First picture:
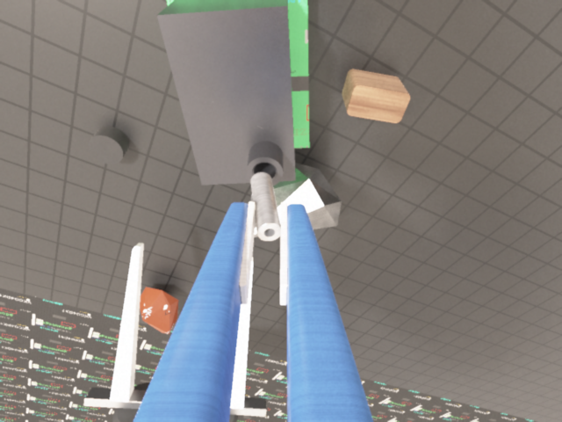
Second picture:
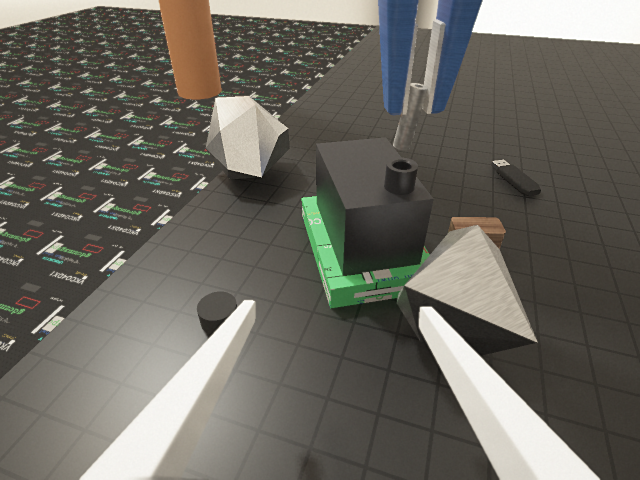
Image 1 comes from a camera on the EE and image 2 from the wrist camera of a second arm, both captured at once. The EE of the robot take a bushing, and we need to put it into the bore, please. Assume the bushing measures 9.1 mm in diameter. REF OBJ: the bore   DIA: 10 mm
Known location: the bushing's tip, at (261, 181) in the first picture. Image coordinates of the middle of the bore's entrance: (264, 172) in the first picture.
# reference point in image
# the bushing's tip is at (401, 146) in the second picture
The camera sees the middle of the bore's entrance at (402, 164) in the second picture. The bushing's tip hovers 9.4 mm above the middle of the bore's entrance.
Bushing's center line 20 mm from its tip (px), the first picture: (266, 212)
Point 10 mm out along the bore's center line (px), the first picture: (263, 186)
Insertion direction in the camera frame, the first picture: [0.01, -0.66, 0.75]
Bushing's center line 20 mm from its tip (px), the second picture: (412, 109)
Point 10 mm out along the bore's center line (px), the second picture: (404, 147)
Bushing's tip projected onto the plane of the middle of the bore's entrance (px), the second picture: (399, 162)
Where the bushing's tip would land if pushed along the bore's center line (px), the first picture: (262, 168)

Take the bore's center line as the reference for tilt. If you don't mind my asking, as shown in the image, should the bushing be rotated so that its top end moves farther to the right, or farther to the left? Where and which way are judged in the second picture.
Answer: Its top end should move 8° farther to the left.

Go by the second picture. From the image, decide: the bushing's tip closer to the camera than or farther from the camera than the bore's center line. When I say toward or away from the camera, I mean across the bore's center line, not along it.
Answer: Farther

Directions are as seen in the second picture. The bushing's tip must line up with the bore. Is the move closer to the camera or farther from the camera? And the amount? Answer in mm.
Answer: 1.8 mm closer

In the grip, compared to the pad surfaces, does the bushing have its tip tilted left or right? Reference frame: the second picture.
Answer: Left
